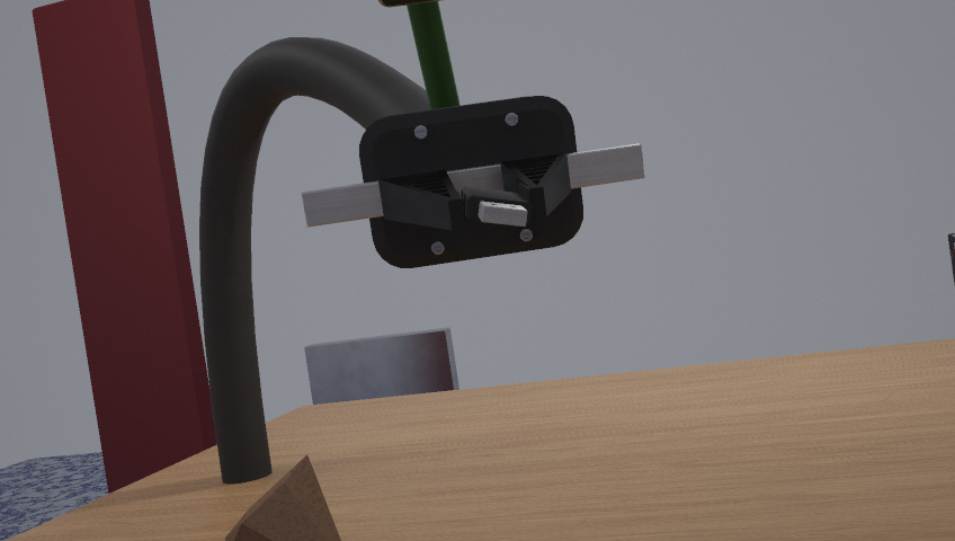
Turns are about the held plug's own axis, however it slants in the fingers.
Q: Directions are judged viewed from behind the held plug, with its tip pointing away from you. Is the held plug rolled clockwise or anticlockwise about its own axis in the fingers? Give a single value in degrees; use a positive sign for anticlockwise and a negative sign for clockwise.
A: +15
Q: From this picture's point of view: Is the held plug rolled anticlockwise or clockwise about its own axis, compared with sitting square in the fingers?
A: Clockwise
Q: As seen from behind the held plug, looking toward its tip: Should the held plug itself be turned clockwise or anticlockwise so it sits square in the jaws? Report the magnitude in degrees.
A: Clockwise, 15°
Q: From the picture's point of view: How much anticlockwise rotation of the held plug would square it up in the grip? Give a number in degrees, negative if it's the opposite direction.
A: +15
